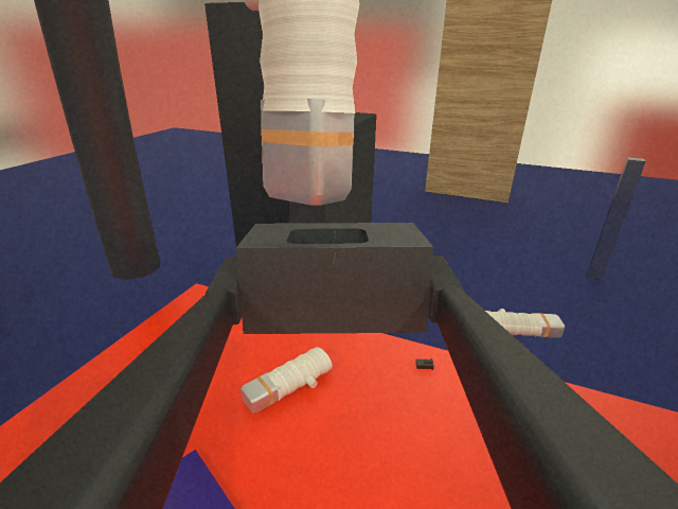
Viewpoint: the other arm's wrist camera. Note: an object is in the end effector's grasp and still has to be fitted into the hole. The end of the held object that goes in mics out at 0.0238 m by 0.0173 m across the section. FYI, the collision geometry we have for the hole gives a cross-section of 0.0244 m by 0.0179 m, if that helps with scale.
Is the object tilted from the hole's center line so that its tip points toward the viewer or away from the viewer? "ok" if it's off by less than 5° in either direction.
ok

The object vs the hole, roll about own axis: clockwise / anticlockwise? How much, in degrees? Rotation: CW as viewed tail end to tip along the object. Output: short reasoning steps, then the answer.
Across its tip, its midline runs from (283, 193) to (333, 202)
Matched to the hole, that would run from (272, 196) to (340, 198)
So it's rolled about 39° clockwise
Answer: 39° clockwise

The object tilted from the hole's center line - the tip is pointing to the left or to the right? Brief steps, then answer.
Tip at (306, 197)
30 mm back along its center line: (307, 90)
If it were straight, that would be at (303, 90)
The difference has a component of 3.5 px to the right
At about 3.59 px/mm, that's 3.5 / 3.59 = 1.0 mm
Its tail end leans asin(1.0 / 30) = 2° that way, so its tip points to the left
Answer: Left

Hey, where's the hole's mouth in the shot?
(327, 235)

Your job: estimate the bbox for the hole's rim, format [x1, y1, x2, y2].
[285, 228, 369, 244]

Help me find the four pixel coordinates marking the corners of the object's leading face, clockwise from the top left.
(265, 196), (299, 190), (348, 199), (315, 206)

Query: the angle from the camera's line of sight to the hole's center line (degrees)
75

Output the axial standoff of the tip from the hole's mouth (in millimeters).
11.6

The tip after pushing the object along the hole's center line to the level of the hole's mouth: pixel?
(307, 234)
